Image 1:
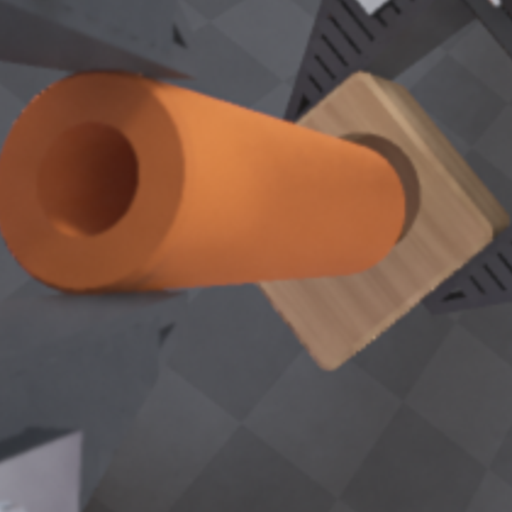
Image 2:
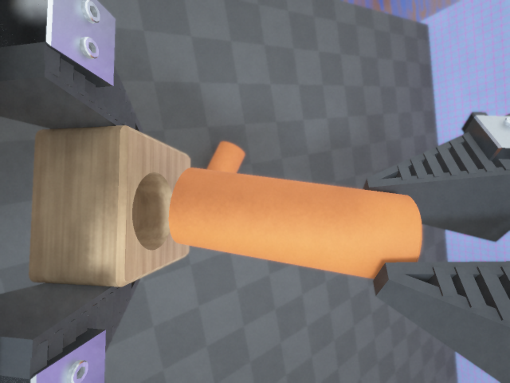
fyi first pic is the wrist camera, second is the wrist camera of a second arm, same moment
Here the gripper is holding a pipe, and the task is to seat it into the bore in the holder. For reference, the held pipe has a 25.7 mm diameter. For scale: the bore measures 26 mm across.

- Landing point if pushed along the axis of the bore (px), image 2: (158, 205)
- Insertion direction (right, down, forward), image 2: [-0.99, 0.01, 0.15]
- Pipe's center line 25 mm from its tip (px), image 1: (278, 201)
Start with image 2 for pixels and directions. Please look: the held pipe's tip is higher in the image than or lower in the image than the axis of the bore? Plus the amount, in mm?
1.9 mm higher
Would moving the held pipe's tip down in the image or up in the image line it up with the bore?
Down
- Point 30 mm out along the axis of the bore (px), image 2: (243, 211)
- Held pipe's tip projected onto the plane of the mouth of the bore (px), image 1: (360, 205)
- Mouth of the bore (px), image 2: (155, 210)
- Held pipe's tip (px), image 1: (342, 209)
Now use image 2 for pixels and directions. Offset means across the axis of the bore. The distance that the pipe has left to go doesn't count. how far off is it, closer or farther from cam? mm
farther, 1.4 mm
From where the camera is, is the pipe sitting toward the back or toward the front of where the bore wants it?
back
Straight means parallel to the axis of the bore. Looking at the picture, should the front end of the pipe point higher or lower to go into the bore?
lower
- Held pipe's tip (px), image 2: (188, 205)
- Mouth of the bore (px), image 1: (360, 194)
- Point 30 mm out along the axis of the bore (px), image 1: (303, 203)
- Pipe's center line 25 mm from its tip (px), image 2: (260, 216)
